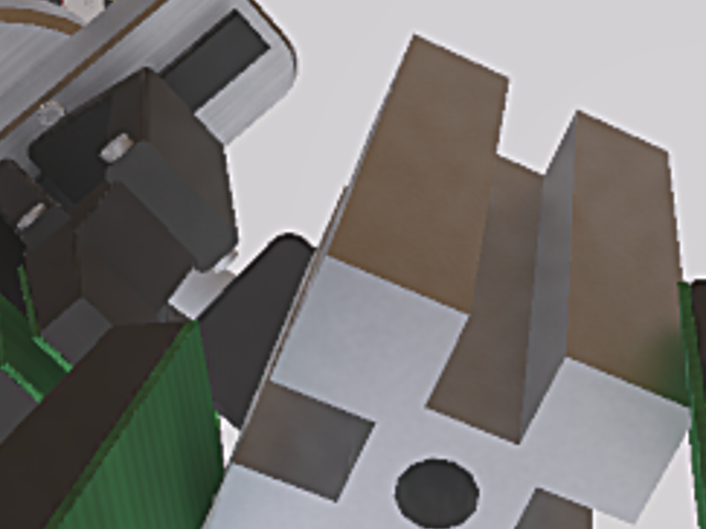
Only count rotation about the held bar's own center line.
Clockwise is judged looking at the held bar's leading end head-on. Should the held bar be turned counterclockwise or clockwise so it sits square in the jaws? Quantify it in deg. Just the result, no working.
30.5° clockwise
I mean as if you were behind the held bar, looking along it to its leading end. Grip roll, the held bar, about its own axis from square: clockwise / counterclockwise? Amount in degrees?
30.5° clockwise
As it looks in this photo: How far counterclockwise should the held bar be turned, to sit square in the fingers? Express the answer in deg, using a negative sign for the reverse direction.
30.5
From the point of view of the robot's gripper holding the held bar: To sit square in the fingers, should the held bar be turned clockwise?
No
